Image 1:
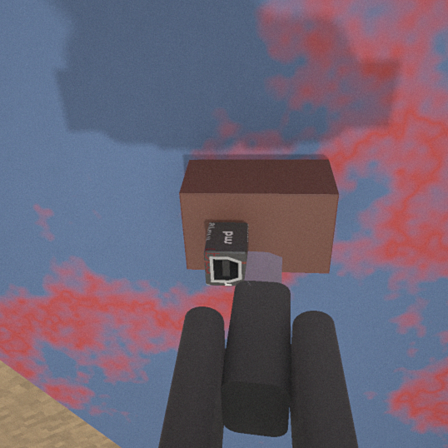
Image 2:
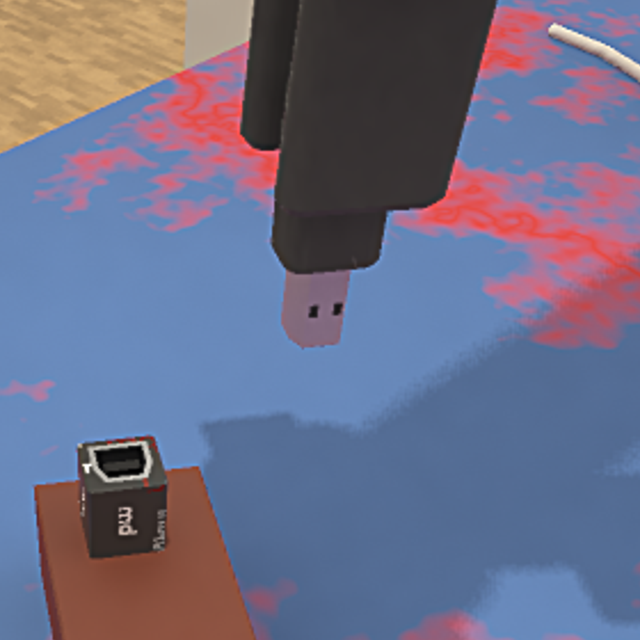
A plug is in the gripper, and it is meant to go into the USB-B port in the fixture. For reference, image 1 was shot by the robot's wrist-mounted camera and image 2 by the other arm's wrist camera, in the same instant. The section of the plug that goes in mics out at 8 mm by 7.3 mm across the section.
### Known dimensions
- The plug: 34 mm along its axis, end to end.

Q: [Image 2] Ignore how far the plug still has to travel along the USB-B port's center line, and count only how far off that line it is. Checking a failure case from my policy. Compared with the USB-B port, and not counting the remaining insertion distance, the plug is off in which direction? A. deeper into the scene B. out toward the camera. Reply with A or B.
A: B
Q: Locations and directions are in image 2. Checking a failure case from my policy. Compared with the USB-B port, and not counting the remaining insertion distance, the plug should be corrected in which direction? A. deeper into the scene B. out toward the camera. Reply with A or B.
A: A
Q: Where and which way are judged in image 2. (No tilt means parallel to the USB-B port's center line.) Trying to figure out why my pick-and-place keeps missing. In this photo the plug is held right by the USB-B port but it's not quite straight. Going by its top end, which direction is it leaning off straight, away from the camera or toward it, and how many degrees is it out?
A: Away from the camera, 2.9°
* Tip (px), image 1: (264, 265)
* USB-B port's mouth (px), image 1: (225, 270)
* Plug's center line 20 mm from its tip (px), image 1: (259, 338)
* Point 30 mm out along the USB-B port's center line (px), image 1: (217, 349)
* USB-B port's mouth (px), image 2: (121, 462)
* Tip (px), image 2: (313, 334)
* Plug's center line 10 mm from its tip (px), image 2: (322, 268)
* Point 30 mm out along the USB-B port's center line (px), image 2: (121, 302)
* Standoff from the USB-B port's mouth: 28.8 mm
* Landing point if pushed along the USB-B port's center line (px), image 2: (289, 486)
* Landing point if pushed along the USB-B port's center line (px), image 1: (264, 196)
